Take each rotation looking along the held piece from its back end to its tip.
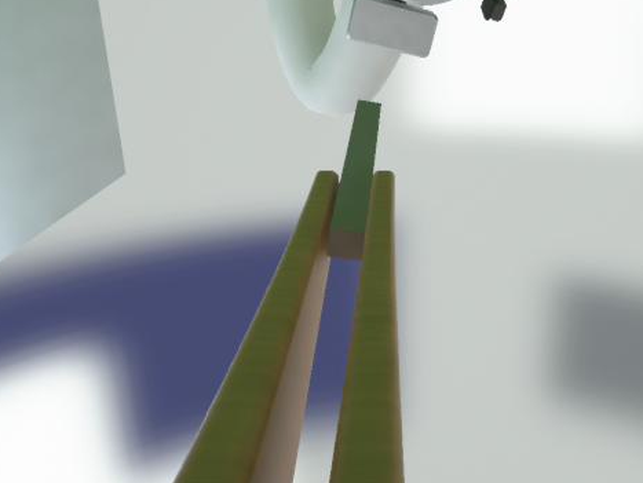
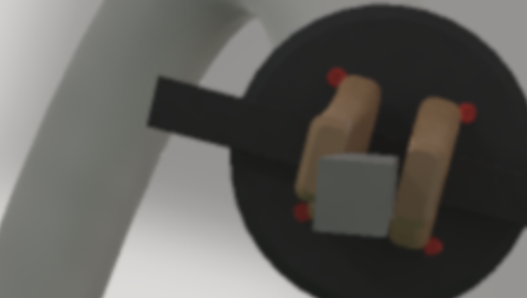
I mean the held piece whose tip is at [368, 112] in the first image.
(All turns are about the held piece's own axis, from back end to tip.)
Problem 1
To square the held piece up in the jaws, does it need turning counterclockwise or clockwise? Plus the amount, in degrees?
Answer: 9.9 degrees counterclockwise
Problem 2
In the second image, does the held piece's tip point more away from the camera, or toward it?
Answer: Toward
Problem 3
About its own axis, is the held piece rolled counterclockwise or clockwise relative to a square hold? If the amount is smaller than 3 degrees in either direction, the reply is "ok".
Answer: Clockwise
